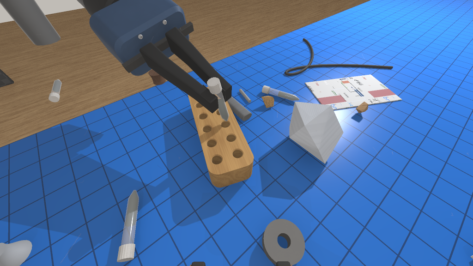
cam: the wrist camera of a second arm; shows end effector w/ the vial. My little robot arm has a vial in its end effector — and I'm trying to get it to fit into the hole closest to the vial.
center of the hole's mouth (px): x=225, y=123
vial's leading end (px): x=226, y=120
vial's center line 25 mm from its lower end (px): x=222, y=108
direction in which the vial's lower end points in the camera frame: [0.16, 0.53, 0.84]
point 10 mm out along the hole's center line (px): x=224, y=118
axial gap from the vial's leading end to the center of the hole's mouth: 2.4 mm
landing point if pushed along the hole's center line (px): x=226, y=121
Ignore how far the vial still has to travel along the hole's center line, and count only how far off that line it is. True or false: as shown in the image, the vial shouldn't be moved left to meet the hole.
False
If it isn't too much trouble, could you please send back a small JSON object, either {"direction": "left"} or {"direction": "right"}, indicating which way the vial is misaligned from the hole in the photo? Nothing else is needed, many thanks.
{"direction": "right"}
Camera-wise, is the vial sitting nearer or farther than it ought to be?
farther
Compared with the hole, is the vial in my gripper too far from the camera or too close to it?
It's too far from the camera.
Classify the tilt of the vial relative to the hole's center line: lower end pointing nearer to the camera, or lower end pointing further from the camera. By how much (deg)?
8° further
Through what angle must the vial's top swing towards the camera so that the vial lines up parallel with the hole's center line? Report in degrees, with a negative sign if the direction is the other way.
-8
